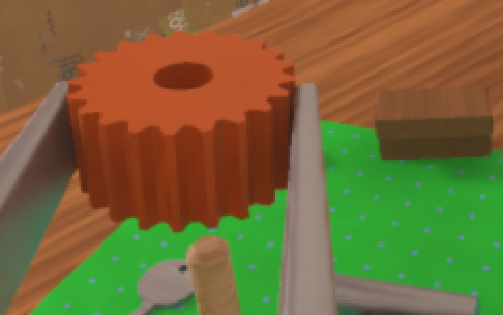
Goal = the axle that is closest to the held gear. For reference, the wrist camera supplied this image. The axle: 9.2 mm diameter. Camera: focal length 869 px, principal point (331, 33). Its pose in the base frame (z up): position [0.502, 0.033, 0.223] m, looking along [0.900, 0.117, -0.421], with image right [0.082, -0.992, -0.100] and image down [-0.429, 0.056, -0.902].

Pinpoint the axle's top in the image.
(206, 244)
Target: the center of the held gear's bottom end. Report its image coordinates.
(190, 166)
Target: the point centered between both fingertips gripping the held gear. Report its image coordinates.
(189, 115)
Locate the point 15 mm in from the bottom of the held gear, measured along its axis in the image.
(185, 100)
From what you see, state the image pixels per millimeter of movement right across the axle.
4.8
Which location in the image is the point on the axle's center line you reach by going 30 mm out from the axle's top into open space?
(182, 122)
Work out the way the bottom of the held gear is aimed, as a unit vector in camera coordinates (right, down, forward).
[0.00, 0.91, 0.42]
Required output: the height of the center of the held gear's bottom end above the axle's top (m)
0.0203
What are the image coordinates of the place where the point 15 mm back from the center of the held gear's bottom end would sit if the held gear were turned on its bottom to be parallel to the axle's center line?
(177, 101)
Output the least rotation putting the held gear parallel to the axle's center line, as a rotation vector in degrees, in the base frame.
[-6, -1, 0]
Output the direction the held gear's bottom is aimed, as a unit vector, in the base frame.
[-0.02, 0.10, -0.99]
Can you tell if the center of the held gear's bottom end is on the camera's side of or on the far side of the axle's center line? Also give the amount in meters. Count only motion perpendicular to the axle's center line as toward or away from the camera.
0.0008 m to the camera's side
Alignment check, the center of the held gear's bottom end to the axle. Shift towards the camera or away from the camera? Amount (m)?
0.0008 m away
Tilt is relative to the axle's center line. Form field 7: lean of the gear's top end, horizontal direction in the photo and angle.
Right, 6°
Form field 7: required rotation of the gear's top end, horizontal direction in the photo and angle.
Left, 6°
